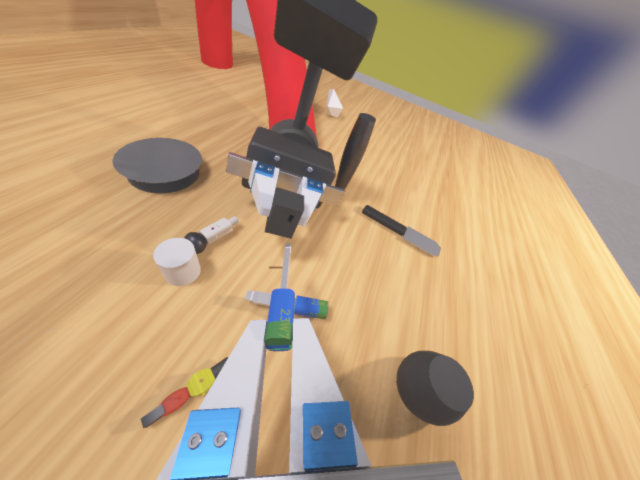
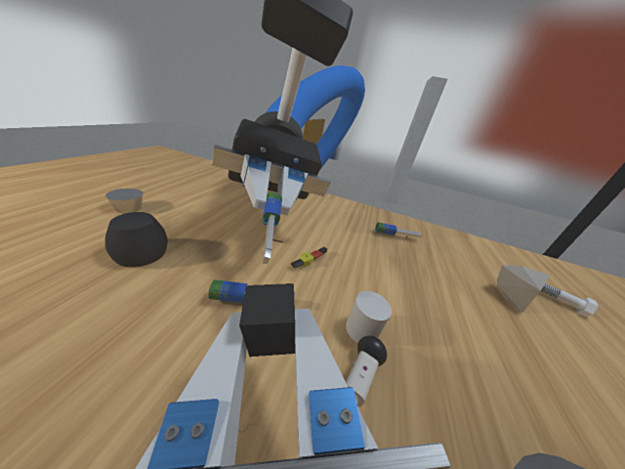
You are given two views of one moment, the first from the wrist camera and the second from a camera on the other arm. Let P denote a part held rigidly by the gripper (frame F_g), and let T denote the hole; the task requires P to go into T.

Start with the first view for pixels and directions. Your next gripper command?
Tilt the part's rear end 3° to the far side, pivoting on its tip. Turn it 19° clockwise, as seen from its rear end. Shift the part 3.1 mm to the near side. Then slide it straight in.
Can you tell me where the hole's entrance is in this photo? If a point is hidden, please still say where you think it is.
(290, 218)
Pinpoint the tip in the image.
(288, 246)
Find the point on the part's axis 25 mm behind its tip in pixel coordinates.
(285, 273)
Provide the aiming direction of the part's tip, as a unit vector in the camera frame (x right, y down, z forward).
[-0.03, -0.63, 0.77]
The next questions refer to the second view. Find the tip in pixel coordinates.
(266, 260)
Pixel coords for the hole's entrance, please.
(263, 295)
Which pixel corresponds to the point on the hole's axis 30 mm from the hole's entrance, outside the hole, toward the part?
(267, 255)
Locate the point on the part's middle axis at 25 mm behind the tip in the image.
(269, 234)
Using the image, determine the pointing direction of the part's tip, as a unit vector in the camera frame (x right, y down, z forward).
[0.05, 0.67, -0.74]
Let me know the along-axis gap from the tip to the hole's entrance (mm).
27.9 mm
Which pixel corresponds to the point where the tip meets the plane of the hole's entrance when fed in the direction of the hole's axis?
(262, 298)
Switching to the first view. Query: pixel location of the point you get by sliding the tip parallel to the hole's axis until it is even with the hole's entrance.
(290, 221)
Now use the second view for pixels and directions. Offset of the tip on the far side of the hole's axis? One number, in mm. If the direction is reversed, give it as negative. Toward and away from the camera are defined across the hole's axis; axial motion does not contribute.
3.1
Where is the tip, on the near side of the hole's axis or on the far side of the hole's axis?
Far side
